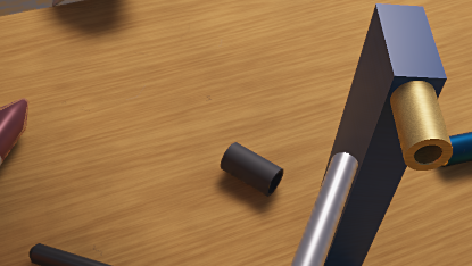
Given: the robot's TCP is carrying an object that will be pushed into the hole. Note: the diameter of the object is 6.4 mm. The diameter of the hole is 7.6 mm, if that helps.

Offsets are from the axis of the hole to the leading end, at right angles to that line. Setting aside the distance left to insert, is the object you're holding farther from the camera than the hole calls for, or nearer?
Nearer
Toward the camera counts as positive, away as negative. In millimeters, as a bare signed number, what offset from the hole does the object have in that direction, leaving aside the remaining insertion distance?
26.0
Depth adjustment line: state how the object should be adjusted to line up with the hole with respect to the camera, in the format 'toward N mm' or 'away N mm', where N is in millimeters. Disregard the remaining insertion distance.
away 26.0 mm
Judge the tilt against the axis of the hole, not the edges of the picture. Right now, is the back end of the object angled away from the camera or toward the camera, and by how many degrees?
Toward the camera, 9 degrees
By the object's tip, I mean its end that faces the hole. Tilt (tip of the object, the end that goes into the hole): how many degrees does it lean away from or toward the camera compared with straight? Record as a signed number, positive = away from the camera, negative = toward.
9°
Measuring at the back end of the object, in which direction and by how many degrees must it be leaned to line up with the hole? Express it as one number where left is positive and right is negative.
-20°
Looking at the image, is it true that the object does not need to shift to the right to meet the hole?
No
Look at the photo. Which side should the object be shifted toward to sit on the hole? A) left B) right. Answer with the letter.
B
